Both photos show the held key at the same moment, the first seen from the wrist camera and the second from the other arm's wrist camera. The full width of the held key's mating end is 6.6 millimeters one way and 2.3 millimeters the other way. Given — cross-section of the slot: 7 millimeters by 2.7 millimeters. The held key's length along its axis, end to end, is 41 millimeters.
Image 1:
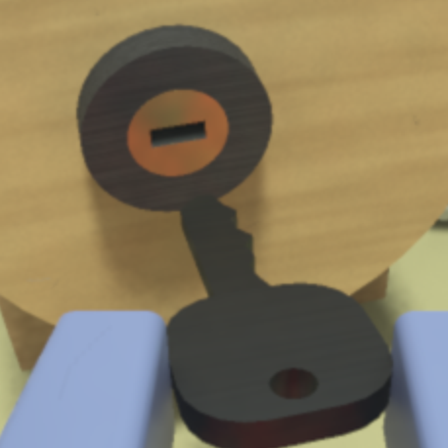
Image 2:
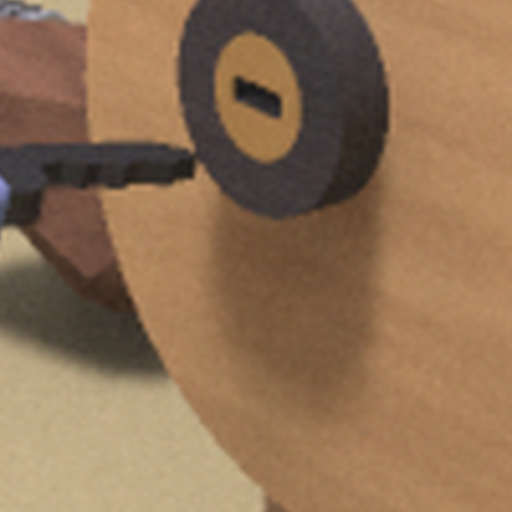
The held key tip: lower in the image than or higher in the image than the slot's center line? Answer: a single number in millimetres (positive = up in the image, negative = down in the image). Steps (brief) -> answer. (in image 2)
Tip at [190, 163], slot at [257, 97]
Gap along the axis ≈ 9.3 mm
Pushed straight in, it lands at [262, 143]
Its miss has a component of 45.8 px down in the image
Scale that way ≈ 10.24 px/mm
Offset = 45.8 / 10.24 = 4.5 mm
So: -4.5
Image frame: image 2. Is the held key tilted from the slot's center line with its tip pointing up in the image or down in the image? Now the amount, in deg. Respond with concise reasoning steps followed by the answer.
Tip at [190, 163]
20 mm back along its center line: [30, 169]
If it were straight, that would be at [23, 208]
The difference has a component of 35.9 px up in the image
At about 10.98 px/mm, that's 35.9 / 10.98 = 3.3 mm
Its rear end leans asin(3.3 / 20) = 9° that way, so its tip points down in the image
So: down, 9 deg
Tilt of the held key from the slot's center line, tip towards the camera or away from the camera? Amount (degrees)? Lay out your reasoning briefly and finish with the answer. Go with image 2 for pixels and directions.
If it were straight, the held key would be seen about 52° from end-on
It's seen about 47° from end-on
Its rear end leans 52 - 47 = 5° towards the camera, so its tip points away from the camera
So: away, 5 deg
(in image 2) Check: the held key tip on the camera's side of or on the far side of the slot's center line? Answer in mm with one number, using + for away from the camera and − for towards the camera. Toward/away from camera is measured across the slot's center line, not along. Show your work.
Image 2: tip at [190, 163], slot at [257, 97]
Image 1: tip at [203, 204], slot at [178, 134]
Let g be the gap along the axis, d the offset away from image 2's camera, and s the offset downward in image 2
s ≈ 4.5 mm
In image 2 it looks 7.8 mm out along the axis: 0.77 g + 0.64 d - 0.01 s = 7.8
In image 1 it looks 0.2 mm across the axis (right is positive): -0.96 d + 0.29 s = 0.2
Solving: g = 9.2 mm, d = 1.2 mm
So: 1.2
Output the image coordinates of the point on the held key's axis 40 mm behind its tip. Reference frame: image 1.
[303, 420]
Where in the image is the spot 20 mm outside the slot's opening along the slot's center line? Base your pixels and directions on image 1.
[211, 232]
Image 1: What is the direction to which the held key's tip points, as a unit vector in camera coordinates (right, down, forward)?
[-0.26, -0.58, 0.77]
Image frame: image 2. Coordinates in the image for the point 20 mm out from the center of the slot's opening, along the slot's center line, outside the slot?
[97, 138]
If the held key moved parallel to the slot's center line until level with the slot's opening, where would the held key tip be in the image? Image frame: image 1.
[189, 161]
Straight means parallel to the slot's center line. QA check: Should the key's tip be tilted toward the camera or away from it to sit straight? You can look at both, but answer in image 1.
The tip should be tilted 11° toward the camera.
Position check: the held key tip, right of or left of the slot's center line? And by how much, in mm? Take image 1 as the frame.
right, 0.2 mm
